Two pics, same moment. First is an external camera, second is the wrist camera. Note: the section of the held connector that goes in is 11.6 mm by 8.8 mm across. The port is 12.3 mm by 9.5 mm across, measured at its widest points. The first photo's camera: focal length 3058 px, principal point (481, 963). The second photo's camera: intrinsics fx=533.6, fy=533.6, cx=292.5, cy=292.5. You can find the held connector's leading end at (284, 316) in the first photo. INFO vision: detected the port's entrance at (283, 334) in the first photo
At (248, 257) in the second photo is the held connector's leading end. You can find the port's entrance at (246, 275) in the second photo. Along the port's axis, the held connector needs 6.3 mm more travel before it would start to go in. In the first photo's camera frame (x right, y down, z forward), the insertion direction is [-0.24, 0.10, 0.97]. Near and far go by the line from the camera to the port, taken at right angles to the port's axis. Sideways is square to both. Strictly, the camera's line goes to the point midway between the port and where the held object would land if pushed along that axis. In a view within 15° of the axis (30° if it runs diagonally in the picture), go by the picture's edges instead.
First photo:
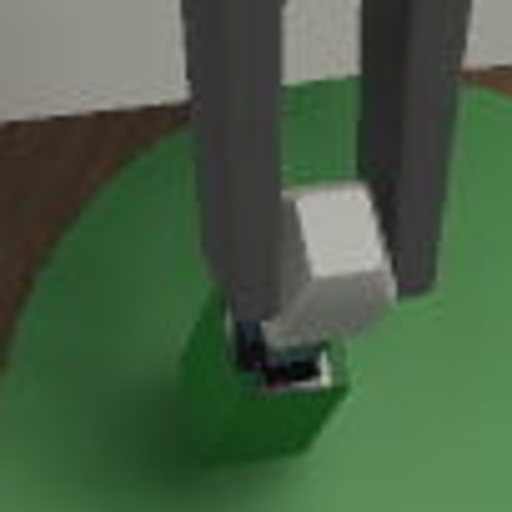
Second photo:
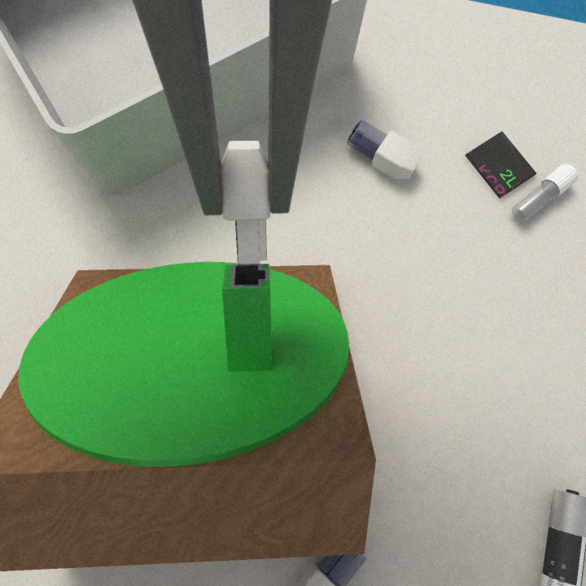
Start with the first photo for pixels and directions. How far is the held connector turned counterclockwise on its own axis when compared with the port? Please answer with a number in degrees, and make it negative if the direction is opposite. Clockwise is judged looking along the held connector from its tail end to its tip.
1
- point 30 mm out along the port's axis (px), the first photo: (328, 256)
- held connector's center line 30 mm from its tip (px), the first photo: (332, 244)
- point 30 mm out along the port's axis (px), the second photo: (242, 182)
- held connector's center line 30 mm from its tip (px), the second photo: (244, 160)
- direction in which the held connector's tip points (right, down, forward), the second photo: [0.00, 0.87, 0.49]
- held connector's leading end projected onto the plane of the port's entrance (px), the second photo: (249, 275)
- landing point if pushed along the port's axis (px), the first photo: (275, 332)
